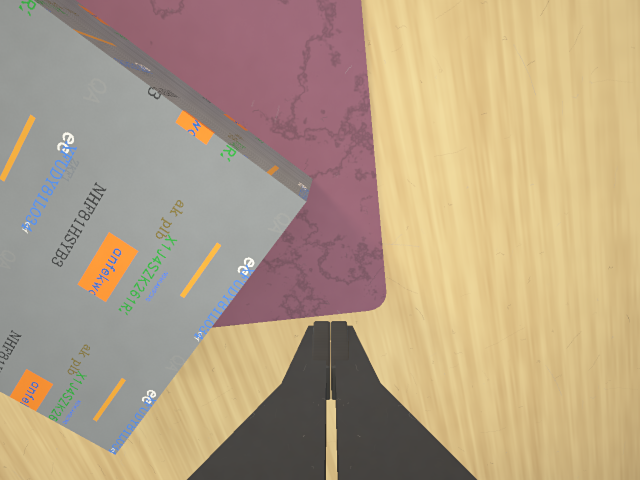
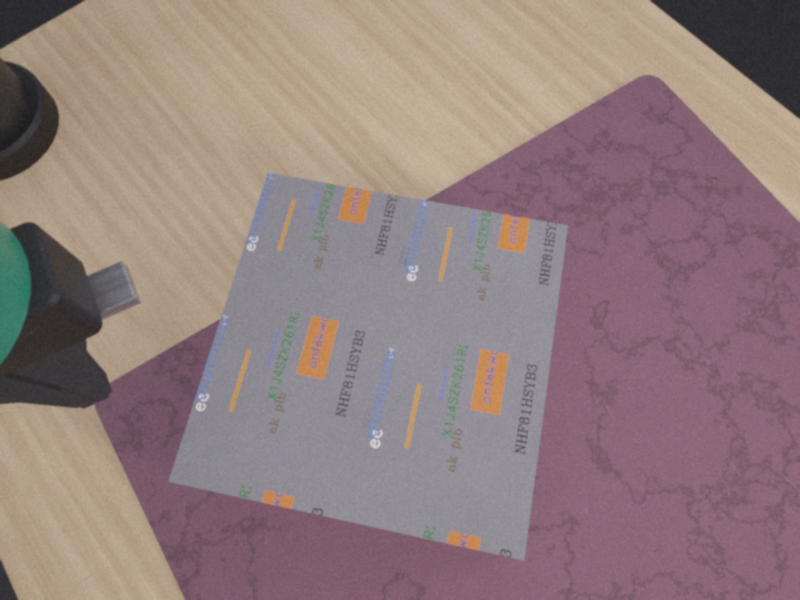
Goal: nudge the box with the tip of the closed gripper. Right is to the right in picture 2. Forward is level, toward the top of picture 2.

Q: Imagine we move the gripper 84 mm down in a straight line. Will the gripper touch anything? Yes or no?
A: No
